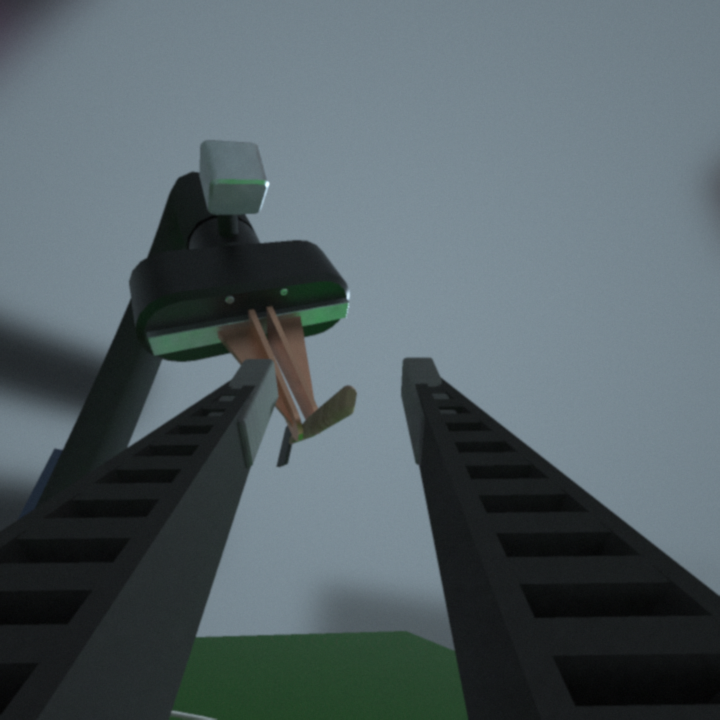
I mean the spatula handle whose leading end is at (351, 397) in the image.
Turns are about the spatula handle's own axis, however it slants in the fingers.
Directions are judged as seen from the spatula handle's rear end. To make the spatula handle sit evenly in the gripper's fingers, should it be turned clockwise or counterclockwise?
clockwise

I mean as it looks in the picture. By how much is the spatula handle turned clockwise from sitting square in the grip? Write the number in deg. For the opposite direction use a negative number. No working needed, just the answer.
30

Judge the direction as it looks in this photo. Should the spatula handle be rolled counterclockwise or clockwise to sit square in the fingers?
counterclockwise
